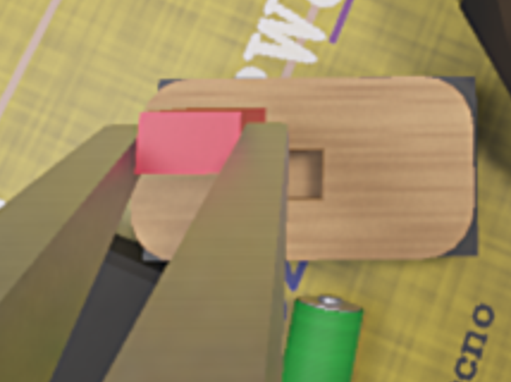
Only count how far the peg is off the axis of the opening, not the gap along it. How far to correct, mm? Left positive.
-8 mm
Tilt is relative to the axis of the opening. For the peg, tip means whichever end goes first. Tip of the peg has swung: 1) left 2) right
1
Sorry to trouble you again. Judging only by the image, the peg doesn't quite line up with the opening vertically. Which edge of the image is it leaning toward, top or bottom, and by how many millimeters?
Top, 7 mm
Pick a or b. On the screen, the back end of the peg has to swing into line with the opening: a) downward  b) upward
b
